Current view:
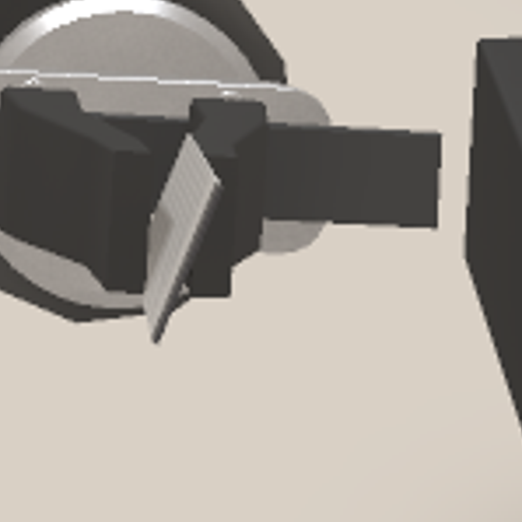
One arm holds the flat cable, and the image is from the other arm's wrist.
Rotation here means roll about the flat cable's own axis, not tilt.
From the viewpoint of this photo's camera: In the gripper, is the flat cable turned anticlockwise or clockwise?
clockwise

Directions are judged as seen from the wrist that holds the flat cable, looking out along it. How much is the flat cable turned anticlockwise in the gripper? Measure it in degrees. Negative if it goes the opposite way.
+19

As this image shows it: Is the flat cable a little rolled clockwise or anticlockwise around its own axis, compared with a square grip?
clockwise

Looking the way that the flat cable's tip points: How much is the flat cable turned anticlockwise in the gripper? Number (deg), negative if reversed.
+19
